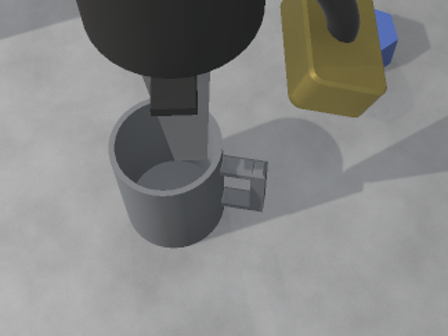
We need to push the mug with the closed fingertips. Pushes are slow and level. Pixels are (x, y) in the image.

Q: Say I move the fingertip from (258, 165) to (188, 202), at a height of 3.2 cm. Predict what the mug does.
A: It slides, and turns clockwise by about 25° (seen from above).
